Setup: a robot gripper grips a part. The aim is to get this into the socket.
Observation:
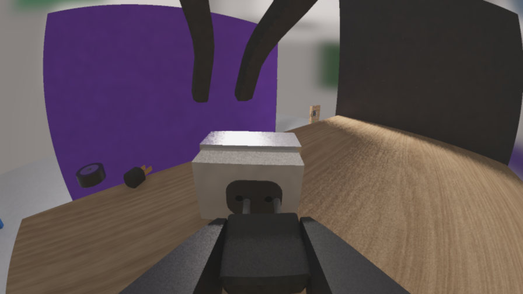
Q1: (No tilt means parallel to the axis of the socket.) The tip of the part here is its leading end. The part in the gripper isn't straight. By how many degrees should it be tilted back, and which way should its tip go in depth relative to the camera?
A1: 4.2°, tip away from the camera
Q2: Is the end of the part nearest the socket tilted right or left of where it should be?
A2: left
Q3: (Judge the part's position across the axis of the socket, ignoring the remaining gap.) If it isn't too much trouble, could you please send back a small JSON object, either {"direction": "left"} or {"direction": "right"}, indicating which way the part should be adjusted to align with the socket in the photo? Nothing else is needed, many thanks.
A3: {"direction": "left"}
